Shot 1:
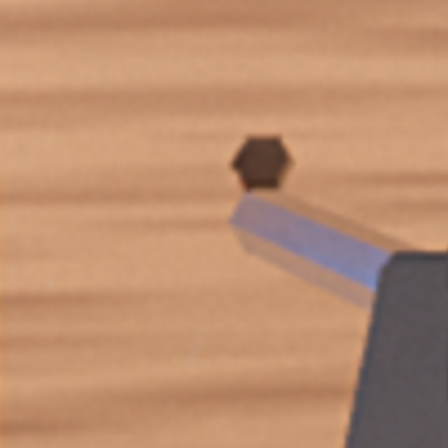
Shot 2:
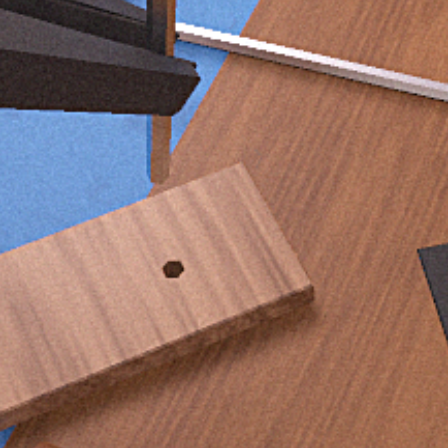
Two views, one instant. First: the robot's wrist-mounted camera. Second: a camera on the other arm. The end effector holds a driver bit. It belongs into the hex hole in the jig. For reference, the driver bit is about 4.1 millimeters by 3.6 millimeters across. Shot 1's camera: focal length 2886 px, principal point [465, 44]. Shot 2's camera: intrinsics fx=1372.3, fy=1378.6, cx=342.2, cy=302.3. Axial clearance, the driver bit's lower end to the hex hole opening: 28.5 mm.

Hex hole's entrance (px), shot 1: [263, 164]
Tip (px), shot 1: [259, 220]
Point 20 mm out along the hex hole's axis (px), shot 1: [277, 208]
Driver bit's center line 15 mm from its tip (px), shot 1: [342, 256]
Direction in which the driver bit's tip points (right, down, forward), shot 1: [-0.37, -0.08, 0.93]
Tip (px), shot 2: [158, 175]
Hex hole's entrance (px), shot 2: [173, 269]
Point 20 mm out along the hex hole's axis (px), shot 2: [162, 209]
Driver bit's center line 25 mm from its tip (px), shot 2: [159, 113]
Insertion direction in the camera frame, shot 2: [-0.01, 0.53, 0.85]
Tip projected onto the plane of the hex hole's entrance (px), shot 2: [173, 262]
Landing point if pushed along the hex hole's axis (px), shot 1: [242, 155]
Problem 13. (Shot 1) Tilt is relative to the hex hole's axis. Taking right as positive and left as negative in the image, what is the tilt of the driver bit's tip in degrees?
-15°
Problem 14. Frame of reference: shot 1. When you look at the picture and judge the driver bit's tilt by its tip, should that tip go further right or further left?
The tip should go further right.
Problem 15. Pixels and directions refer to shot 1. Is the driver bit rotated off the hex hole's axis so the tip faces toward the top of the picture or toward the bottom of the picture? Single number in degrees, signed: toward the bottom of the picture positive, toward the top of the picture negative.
1
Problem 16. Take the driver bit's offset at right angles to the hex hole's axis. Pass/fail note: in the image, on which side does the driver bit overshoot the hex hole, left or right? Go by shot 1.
Left
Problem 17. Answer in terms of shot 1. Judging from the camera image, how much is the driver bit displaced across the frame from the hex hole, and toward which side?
1 mm toward the left
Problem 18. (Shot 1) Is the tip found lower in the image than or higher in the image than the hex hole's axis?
Higher
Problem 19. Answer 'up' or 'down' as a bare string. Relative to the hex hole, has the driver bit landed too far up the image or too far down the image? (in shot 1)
up
